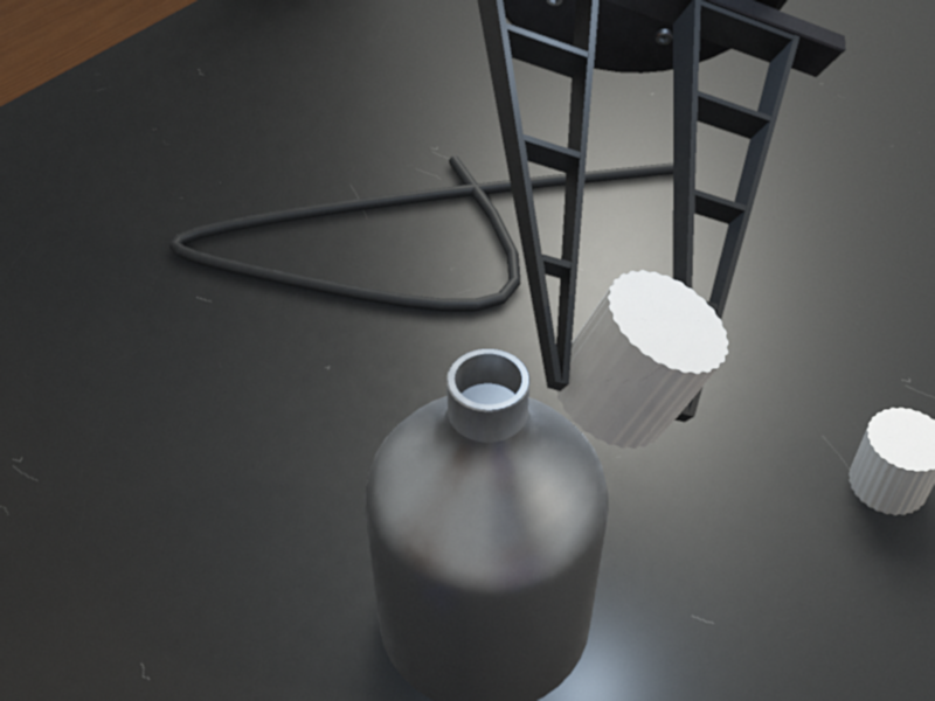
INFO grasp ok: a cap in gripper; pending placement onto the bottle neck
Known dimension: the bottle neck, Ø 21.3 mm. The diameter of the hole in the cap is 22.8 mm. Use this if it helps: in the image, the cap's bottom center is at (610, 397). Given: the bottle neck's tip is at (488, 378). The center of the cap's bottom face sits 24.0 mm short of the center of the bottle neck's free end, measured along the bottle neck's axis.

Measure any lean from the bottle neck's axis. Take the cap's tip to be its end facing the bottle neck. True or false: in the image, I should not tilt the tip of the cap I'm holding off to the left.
True
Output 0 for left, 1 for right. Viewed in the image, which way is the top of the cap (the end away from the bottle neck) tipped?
1
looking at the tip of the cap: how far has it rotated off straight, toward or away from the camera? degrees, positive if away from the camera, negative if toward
-2°
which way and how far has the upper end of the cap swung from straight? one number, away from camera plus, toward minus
+2°
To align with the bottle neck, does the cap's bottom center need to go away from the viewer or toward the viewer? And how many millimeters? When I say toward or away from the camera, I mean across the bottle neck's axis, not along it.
Away, 24 mm
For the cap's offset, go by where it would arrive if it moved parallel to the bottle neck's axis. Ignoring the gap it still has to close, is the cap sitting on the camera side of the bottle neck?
Yes
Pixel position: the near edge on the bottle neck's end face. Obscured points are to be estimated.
(484, 409)
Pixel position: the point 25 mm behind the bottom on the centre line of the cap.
(665, 324)
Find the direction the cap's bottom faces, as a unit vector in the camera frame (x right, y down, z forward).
[-0.37, 0.63, 0.68]
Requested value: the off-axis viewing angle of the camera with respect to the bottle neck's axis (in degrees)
41°
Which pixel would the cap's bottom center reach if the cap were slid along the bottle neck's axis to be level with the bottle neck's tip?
(601, 462)
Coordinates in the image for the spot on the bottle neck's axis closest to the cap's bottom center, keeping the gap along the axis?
(489, 312)
